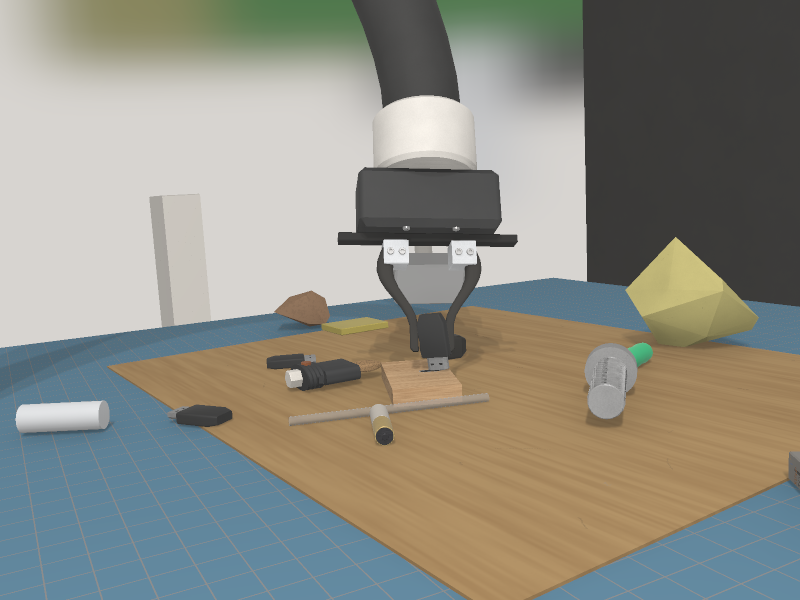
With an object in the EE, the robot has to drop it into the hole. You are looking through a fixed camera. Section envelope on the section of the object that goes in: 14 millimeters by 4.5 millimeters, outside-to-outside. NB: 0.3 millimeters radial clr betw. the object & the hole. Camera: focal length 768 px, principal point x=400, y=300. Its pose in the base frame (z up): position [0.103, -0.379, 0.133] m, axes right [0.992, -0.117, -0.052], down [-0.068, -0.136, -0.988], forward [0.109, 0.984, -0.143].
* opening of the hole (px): x=430, y=370
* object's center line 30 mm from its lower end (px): x=431, y=325
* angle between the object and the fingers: 26°

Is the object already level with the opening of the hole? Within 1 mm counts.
yes
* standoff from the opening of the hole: 0.08 cm
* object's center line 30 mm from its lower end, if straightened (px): x=436, y=325
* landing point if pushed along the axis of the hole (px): x=438, y=370
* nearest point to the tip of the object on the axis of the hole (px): x=430, y=369

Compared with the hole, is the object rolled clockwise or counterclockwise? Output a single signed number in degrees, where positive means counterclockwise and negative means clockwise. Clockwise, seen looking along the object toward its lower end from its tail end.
-31

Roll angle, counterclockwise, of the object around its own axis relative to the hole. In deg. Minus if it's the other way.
-31

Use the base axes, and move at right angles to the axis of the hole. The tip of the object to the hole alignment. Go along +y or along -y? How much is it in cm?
Can't tell exactly from this view: somewhere between 0.00 cm and 1.00 cm +y. I'd look again from closer, or from another side.

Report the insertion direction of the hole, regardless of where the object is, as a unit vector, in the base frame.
[0.00, 0.00, -1.00]

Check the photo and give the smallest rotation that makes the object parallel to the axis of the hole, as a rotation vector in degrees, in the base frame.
[0, 6, 0]

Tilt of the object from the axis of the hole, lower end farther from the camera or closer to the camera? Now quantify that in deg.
farther, 1°

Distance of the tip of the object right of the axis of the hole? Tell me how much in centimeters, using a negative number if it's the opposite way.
+0.53

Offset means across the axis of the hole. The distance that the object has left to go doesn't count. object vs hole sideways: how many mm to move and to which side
5.3 mm, left

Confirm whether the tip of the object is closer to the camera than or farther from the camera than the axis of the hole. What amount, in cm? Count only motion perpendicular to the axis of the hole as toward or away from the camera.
Unclear from this view: probably between 1.10 cm closer and 0.20 cm farther. A closer look or another angle would help.

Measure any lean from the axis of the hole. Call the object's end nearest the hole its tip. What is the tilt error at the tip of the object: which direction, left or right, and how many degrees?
Right, 6°

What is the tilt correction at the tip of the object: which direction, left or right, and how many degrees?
Left, 6°
